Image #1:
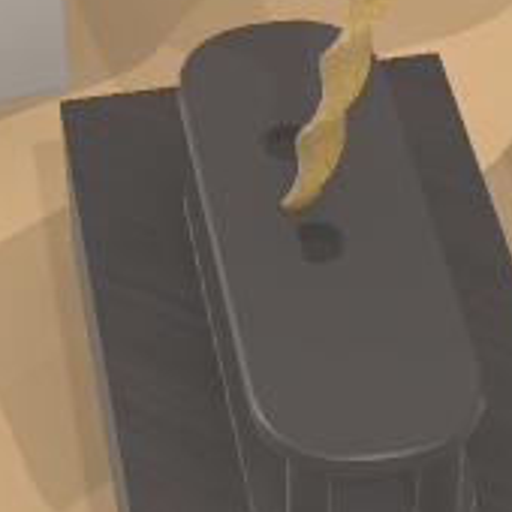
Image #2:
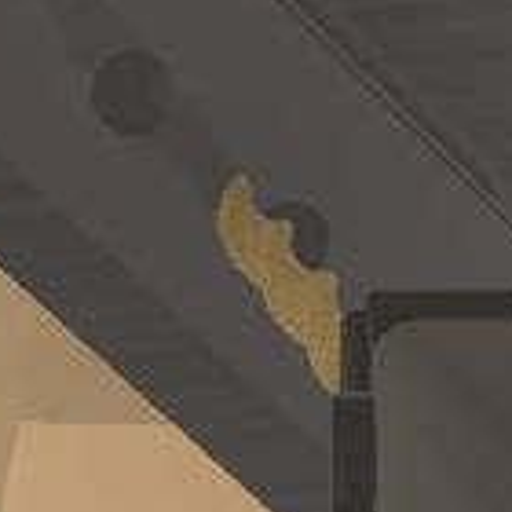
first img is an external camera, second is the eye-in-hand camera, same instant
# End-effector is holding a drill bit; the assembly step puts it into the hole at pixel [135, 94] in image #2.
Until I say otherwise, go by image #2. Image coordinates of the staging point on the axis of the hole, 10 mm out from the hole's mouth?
(127, 125)

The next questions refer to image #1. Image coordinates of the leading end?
(301, 197)

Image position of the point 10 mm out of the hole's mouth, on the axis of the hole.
(288, 78)

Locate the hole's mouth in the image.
(289, 140)

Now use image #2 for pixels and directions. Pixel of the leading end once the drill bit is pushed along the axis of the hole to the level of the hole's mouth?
(234, 200)

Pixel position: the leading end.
(233, 206)

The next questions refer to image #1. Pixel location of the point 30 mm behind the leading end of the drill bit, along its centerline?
(355, 28)

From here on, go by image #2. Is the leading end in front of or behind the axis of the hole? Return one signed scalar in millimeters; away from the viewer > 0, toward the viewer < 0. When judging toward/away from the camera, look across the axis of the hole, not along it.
8

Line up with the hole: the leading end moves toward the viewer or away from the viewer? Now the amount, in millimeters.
toward, 8 mm

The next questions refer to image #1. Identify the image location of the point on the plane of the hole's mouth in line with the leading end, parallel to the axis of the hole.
(301, 208)

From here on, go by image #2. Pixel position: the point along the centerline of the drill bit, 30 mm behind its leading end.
(325, 322)

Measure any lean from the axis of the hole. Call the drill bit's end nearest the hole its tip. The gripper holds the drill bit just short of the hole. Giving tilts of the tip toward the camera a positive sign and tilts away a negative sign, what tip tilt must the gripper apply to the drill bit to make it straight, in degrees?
+2°

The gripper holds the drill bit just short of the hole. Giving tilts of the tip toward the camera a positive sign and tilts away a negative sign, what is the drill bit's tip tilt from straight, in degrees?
-2°

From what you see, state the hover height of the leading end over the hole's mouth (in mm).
2 mm

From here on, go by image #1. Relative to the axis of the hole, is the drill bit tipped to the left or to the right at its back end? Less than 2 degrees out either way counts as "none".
right

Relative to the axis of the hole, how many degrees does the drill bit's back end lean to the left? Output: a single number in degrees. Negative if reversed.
-11
